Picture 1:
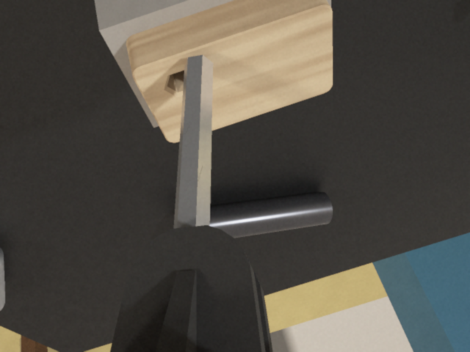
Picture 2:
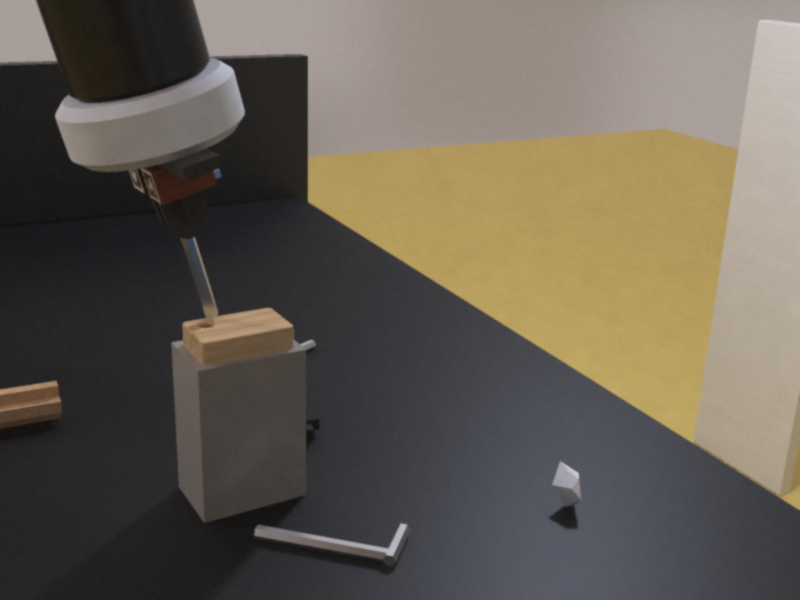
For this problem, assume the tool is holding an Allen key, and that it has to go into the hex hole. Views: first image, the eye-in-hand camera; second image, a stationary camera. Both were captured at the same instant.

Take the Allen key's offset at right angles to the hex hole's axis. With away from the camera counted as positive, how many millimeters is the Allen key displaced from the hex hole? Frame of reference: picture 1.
-6 mm

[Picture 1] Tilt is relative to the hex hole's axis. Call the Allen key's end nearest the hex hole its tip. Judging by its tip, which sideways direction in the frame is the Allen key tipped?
Right

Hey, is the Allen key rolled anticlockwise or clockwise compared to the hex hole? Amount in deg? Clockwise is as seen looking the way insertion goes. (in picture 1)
1° anticlockwise
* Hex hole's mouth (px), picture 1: x=181, y=83
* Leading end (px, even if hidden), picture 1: x=198, y=64
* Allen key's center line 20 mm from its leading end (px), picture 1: x=195, y=131
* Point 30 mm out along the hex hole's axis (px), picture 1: x=209, y=181
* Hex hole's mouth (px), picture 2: x=206, y=324
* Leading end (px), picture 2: x=212, y=315
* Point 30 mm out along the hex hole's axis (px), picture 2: x=204, y=269
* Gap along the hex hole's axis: 2 mm
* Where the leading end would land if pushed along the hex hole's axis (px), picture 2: x=212, y=319
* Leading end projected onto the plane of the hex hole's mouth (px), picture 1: x=197, y=58
